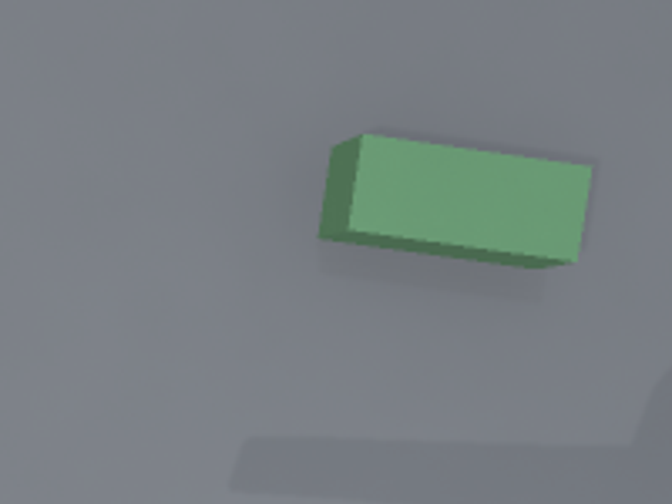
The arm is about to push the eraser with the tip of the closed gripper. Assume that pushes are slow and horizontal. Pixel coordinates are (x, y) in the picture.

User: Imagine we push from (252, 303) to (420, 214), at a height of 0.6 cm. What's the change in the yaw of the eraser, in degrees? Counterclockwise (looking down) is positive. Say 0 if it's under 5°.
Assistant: -17
